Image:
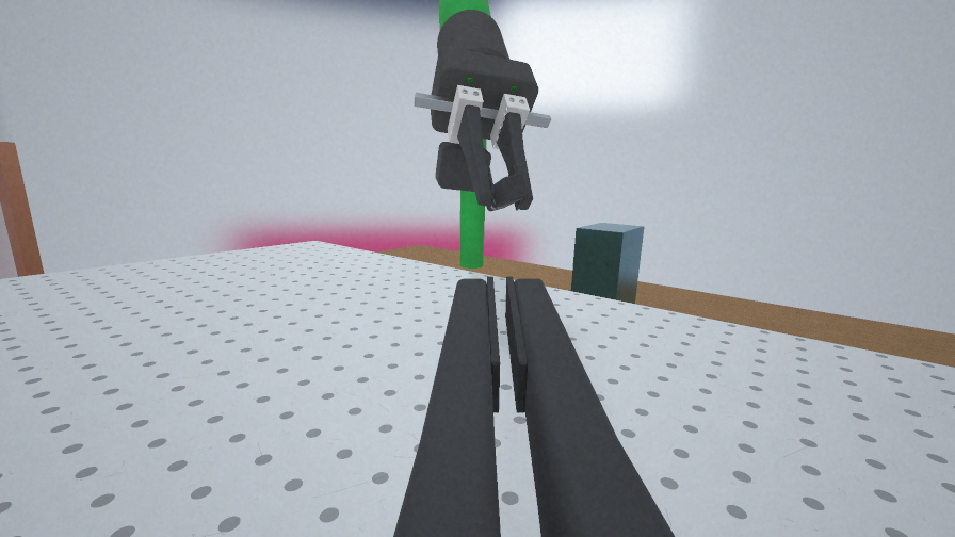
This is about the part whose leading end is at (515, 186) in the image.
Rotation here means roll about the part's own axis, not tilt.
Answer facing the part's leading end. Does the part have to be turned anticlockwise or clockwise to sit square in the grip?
Clockwise
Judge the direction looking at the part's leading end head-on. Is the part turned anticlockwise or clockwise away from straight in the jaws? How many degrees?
Anticlockwise, 20 deg
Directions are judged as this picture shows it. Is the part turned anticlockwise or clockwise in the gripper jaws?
Anticlockwise
